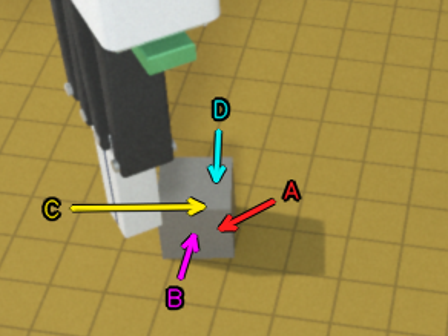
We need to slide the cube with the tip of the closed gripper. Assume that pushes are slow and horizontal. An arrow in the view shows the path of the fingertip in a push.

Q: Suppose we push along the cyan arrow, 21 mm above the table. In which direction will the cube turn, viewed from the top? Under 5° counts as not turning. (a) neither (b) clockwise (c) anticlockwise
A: b
